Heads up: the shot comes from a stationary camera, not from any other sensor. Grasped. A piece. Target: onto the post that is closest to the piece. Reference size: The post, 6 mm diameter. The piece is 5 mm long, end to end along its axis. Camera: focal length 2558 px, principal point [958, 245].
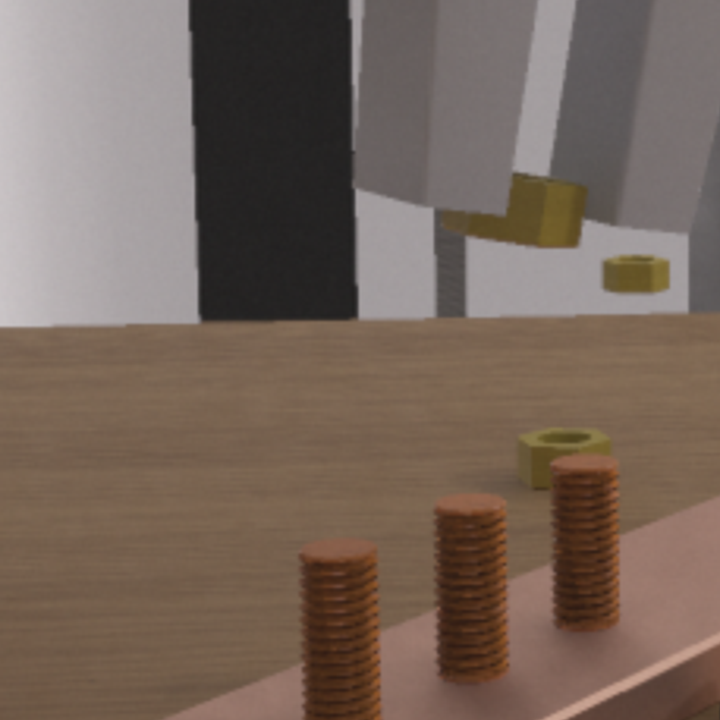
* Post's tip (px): [469, 501]
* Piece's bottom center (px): [509, 238]
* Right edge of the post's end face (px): [506, 500]
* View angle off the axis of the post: 76°
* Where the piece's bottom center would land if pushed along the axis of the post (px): [513, 494]

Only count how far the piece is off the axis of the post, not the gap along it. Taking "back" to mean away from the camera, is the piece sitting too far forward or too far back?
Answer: too far back

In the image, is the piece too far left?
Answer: No

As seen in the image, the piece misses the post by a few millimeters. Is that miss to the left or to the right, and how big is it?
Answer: To the right, 3 mm

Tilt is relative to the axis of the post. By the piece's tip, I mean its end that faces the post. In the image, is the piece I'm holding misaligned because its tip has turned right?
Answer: No
